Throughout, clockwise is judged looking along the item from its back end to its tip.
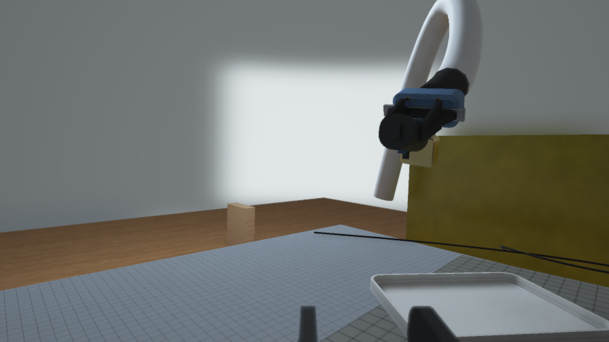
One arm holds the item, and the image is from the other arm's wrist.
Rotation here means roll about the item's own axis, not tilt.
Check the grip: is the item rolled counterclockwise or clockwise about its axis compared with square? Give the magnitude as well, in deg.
3° clockwise
